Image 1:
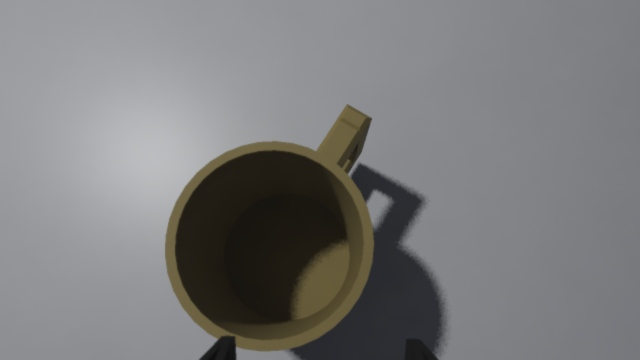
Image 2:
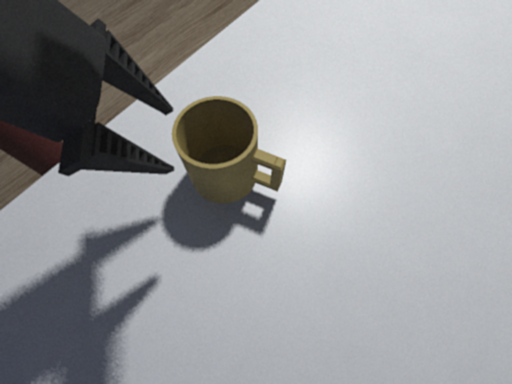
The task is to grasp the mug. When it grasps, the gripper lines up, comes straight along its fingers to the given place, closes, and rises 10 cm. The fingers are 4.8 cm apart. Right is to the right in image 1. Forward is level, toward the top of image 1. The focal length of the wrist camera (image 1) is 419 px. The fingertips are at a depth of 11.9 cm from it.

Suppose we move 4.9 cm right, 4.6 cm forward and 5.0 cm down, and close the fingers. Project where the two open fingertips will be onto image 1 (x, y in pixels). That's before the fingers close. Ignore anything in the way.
[380, 216] and [493, 218]

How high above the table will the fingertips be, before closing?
4.8 cm

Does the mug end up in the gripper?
No

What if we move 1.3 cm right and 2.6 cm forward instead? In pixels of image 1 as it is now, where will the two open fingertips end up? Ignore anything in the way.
[284, 254] and [445, 256]

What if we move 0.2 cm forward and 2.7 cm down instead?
[251, 329] and [389, 331]

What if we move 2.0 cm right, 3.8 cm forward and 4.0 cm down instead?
[310, 231] and [430, 233]

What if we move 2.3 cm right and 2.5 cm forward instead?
[315, 258] and [476, 261]

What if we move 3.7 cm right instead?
[366, 348] and [536, 350]
